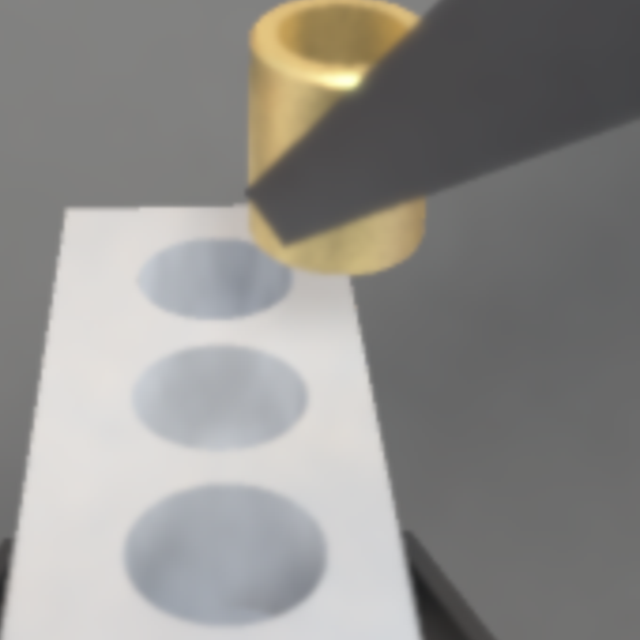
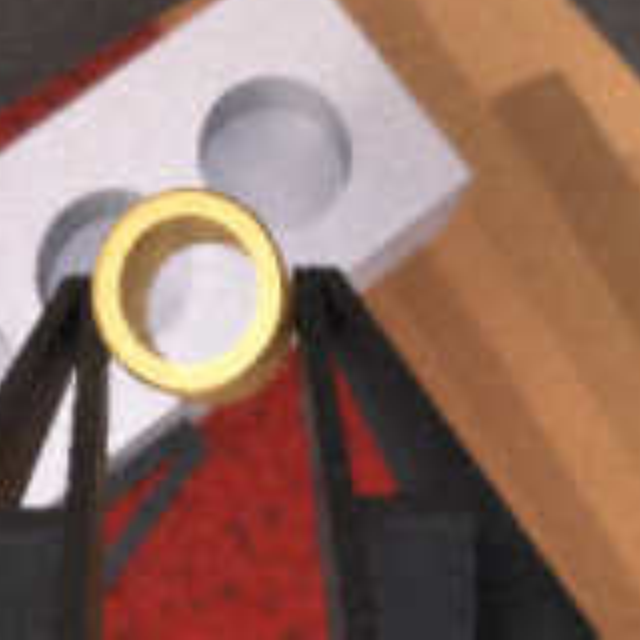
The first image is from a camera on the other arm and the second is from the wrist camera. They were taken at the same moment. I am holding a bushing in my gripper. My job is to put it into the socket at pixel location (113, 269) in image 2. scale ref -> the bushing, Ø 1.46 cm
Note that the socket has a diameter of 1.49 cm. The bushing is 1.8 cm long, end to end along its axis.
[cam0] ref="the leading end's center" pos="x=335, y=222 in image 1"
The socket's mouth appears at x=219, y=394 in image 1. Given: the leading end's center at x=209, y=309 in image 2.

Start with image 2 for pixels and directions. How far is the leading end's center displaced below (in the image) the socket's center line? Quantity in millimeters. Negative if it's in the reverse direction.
6

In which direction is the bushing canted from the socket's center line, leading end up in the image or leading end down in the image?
up

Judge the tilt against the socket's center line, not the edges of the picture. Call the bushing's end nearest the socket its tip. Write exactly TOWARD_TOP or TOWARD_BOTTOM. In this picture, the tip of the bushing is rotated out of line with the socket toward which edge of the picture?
TOWARD_TOP

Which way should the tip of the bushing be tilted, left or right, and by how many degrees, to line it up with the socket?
Left, 4.1 degrees

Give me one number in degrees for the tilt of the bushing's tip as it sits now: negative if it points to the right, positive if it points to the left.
-4.1°
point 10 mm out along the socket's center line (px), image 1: x=218, y=292
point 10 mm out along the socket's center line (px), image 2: x=105, y=249
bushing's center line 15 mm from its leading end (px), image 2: x=191, y=291
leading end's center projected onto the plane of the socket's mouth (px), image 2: x=212, y=333
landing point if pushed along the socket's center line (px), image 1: x=332, y=363
